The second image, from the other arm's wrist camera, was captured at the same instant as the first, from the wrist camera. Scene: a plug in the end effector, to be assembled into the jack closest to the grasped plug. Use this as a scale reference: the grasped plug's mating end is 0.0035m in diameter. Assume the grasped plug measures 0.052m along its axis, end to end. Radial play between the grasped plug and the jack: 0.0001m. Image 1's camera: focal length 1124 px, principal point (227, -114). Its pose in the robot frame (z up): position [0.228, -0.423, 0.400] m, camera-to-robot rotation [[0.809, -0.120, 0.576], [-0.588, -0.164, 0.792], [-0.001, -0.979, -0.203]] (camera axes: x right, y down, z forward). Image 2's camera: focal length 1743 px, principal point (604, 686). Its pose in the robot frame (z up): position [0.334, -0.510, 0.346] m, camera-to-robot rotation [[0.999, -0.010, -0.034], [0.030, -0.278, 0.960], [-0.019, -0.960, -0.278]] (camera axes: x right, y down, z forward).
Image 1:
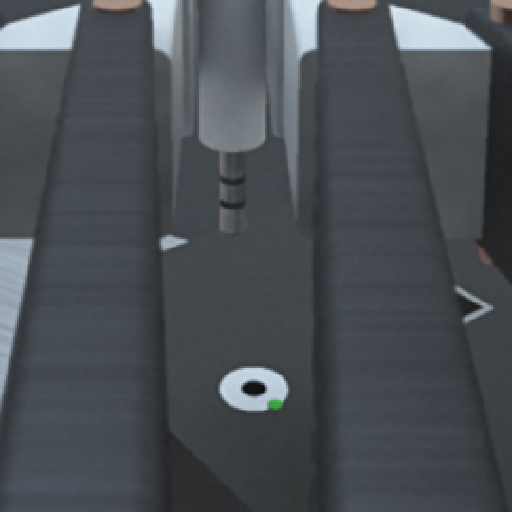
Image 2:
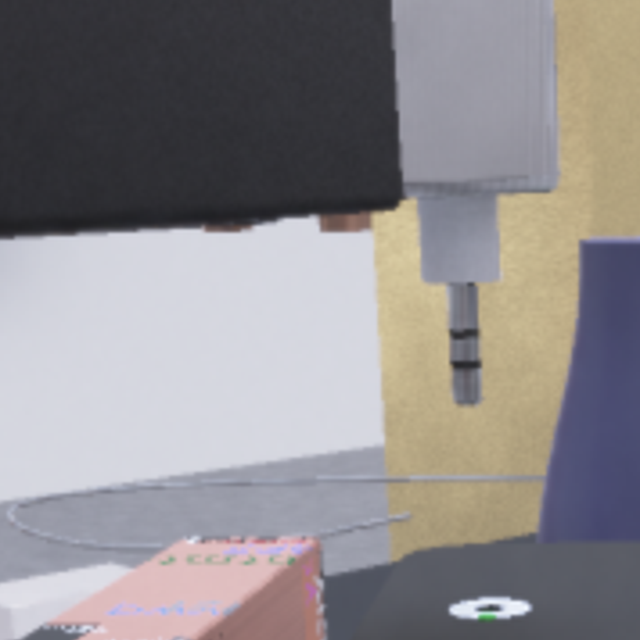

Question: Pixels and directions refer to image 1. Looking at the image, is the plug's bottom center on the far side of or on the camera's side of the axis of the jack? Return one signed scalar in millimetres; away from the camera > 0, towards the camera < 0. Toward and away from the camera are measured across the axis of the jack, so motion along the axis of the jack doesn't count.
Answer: 0.9
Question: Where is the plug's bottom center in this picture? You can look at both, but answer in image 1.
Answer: (232, 231)
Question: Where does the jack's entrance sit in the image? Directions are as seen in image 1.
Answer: (253, 388)
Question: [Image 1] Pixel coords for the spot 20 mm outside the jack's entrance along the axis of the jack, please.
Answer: (254, 259)
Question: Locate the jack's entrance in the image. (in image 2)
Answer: (489, 608)
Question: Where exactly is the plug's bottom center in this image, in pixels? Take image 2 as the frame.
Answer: (467, 404)
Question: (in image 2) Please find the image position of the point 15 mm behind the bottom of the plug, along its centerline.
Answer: (461, 271)
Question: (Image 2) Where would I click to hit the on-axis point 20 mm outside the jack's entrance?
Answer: (483, 439)
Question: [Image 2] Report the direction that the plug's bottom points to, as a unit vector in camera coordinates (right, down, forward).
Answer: [0.03, 0.96, 0.29]
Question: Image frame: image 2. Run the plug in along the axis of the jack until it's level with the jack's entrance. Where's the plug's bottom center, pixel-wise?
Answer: (476, 603)
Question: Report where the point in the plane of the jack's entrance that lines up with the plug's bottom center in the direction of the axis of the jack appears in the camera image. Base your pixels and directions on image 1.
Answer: (232, 384)
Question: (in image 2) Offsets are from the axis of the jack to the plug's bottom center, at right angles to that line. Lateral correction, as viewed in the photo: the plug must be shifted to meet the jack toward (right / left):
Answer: Right
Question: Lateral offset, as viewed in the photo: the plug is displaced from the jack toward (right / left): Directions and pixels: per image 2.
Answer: Left
